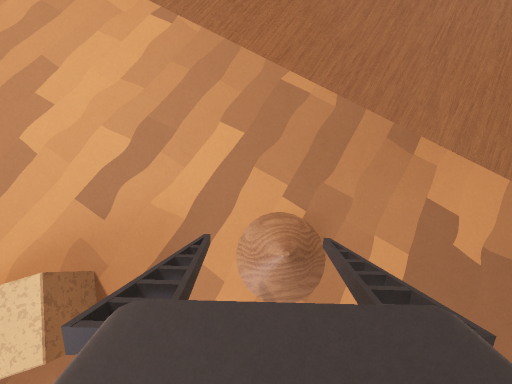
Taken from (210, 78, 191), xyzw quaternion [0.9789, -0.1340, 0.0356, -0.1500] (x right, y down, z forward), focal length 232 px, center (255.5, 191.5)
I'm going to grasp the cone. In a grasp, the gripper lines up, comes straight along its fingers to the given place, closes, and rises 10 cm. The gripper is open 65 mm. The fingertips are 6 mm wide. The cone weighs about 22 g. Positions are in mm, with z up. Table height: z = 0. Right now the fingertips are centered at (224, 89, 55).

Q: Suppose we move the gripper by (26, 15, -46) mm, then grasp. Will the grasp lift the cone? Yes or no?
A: No

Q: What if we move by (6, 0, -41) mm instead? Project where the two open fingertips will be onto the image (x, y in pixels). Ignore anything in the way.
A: (226, 243) and (313, 245)

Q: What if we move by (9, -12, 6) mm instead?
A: (229, 254) and (348, 258)

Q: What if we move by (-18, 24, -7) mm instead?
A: (175, 210) and (279, 213)

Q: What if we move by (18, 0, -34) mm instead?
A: (242, 237) and (332, 240)

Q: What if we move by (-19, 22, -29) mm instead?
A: (183, 220) and (274, 223)

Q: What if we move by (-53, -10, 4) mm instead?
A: (112, 284) and (238, 287)

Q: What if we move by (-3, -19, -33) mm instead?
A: (219, 273) and (313, 276)
